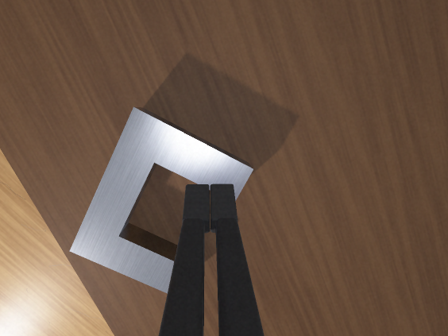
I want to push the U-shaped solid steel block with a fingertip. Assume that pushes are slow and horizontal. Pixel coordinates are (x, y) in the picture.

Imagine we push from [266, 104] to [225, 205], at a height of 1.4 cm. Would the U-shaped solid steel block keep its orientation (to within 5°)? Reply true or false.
false
